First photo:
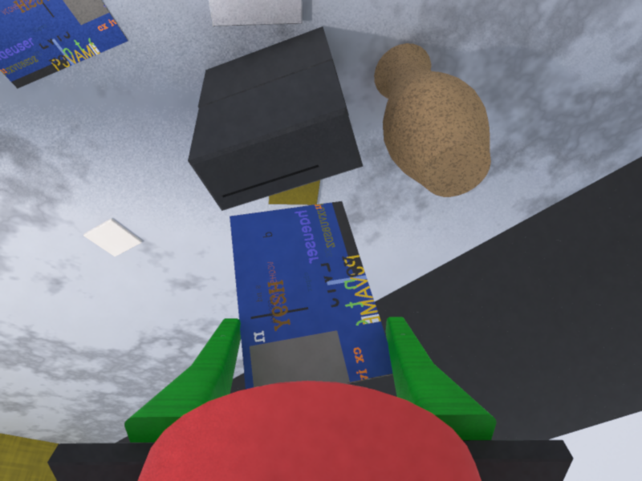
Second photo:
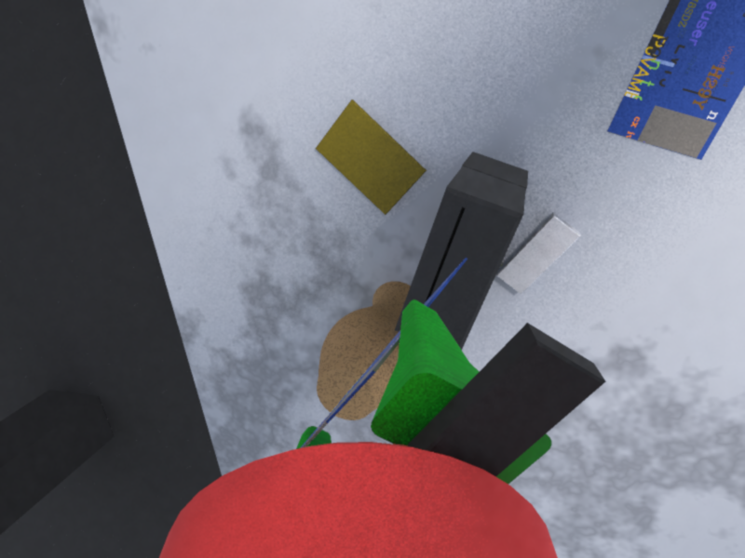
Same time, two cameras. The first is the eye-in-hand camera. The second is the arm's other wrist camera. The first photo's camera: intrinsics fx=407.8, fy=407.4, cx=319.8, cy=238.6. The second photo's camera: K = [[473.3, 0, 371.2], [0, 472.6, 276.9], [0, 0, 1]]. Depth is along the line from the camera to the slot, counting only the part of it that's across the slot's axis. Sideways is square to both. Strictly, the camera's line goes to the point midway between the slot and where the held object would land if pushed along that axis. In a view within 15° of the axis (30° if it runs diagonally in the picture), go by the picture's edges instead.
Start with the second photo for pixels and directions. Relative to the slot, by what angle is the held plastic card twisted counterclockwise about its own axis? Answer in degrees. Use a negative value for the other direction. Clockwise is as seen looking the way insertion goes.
-18
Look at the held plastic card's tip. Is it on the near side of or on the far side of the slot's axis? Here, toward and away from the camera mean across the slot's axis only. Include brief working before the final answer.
The second photo: tip at (429, 299), slot at (443, 259)
The first photo: tip at (286, 208), slot at (269, 181)
Let g be the gap along the axis, d the offset away from the second photo's camera, and s the offset to the right in the second photo
s ≈ 2.1 mm
In the second photo it looks 18.5 mm out along the axis: 0.38 g + 0.92 d - 0.01 s = 18.5
In the first photo it looks 12.9 mm out along the axis: 0.61 g - 0.24 d - 0.75 s = 12.9
Solving: g = 27.2 mm, d = 8.9 mm
Answer: Far side
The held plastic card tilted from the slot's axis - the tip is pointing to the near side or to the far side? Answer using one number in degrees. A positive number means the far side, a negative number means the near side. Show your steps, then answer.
If it were straight, the held plastic card would be seen about 28° from end-on
It's seen about 32° from end-on
Its rear end leans 32 - 28 = 4° to the far side, so its tip points to the near side
Answer: -4
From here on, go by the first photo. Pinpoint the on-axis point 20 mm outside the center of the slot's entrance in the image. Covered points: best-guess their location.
(270, 206)
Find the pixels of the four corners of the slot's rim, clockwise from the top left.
(222, 195), (316, 165), (317, 167), (224, 197)
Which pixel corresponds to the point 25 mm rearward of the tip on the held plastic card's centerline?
(295, 250)
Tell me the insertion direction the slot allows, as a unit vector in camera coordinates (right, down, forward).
[-0.10, -0.72, 0.69]
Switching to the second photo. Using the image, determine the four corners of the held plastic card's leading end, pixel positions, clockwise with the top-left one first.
(463, 259), (465, 261), (399, 334), (397, 333)
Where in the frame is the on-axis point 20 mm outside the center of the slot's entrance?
(435, 275)
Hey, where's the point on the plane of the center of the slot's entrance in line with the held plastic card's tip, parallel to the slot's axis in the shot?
(440, 276)
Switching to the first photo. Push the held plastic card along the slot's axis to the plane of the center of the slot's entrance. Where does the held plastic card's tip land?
(284, 174)
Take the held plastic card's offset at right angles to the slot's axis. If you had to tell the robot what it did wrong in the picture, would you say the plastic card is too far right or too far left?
I'd say it's too far right.
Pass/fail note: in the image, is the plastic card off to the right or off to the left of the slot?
Off to the right
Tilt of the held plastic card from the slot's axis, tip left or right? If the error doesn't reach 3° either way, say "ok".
Left
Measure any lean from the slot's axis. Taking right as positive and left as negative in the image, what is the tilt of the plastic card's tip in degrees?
-6°
